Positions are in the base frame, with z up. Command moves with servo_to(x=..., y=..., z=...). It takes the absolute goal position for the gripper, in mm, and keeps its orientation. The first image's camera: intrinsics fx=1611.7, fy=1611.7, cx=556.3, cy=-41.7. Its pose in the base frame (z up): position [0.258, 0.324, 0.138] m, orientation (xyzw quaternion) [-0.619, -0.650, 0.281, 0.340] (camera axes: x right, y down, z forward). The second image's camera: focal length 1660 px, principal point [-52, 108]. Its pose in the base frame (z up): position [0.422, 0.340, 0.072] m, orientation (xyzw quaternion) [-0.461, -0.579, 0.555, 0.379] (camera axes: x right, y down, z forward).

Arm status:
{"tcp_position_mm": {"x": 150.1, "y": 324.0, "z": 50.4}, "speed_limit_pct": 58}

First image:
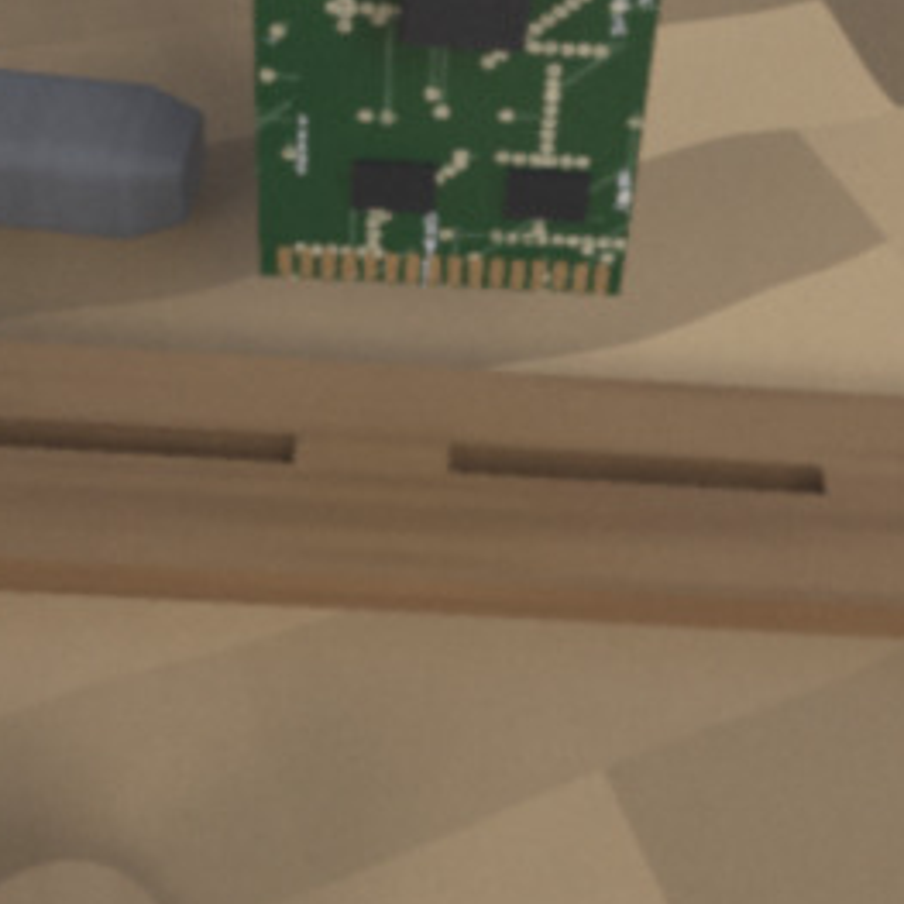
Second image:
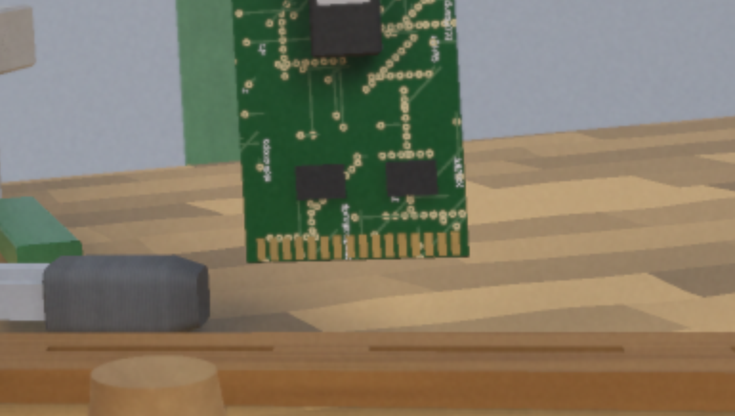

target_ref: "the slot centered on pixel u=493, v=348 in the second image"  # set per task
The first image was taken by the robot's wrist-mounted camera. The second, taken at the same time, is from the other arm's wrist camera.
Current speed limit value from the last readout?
58%
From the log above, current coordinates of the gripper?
{"x": 150.1, "y": 324.0, "z": 50.4}
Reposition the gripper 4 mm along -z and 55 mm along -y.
servo_to(x=150.1, y=269.0, z=46.4)
